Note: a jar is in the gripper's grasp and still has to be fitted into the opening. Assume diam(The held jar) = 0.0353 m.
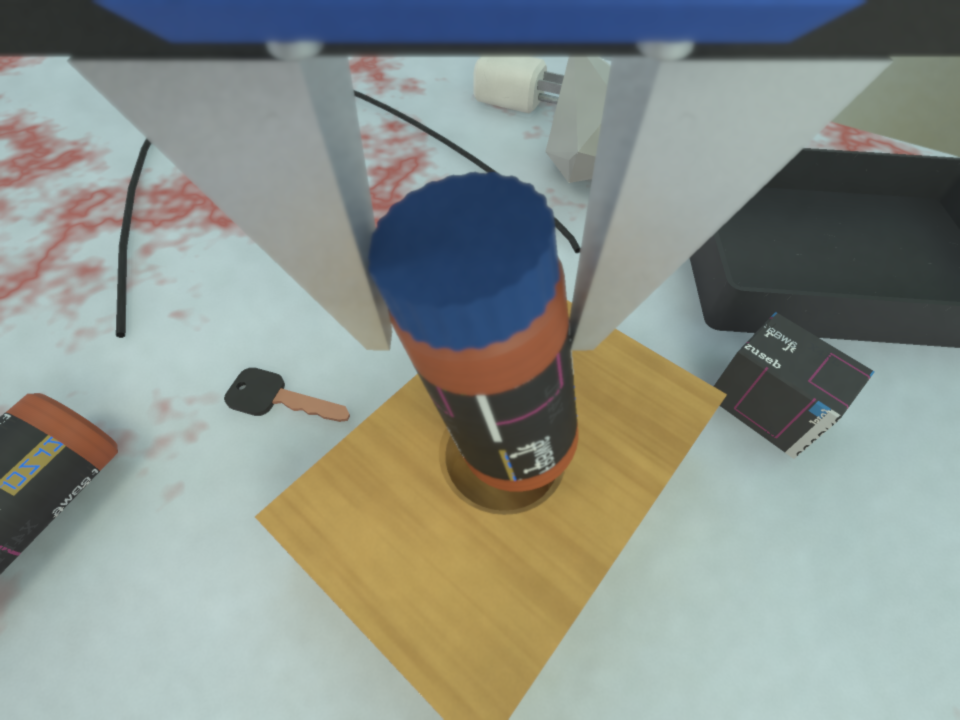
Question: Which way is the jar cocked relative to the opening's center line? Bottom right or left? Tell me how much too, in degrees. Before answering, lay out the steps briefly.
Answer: Bottom at (519, 437)
50 mm back along its center line: (489, 339)
If it were straight, that would be at (538, 331)
The difference has a component of 46.2 px left
At about 4.47 px/mm, that's 46.2 / 4.47 = 10.3 mm
Its upper end leans asin(10.3 / 50) = 12° that way, so its bottom points right
=> right, 12°
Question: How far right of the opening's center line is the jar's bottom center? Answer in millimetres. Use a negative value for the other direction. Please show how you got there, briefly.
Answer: Bottom at (519, 437), opening at (502, 452)
Gap along the axis ≈ 10.0 mm
Pushed straight in, it lands at (516, 452)
Its miss has a component of 13.8 px right
Scale that way ≈ 3.17 px/mm
Offset = 13.8 / 3.17 = 4.4 mm
=> 4.4
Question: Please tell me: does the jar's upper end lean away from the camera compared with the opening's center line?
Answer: no
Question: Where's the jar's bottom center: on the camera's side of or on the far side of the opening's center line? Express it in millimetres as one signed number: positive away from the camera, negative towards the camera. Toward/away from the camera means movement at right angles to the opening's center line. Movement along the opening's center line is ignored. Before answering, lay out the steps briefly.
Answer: Bottom at (519, 437), opening at (502, 452)
Gap along the axis ≈ 10.0 mm
Pushed straight in, it lands at (516, 452)
Its miss has a component of 2.4 px away from the camera
Scale that way ≈ 2.86 px/mm
Offset = 2.4 / 2.86 = 0.8 mm
=> 0.8
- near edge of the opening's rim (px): (493, 507)
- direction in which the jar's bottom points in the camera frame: [0.19, 0.56, 0.81]
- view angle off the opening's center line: 27°
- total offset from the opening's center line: 4.4 mm
